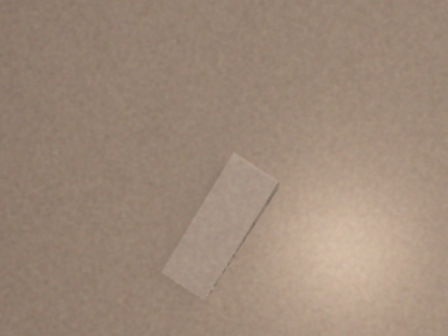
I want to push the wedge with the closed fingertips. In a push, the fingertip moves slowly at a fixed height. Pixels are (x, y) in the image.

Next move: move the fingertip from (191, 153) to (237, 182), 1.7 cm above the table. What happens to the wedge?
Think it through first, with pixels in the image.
In the image, it goes mostly right.
The center of mass is at (229, 213).
The push's line passes above the center of mass.
Pushing right, above the center of mass, turns it clockwise.
Answer: It slides, and turns clockwise by about 15° (seen from above).
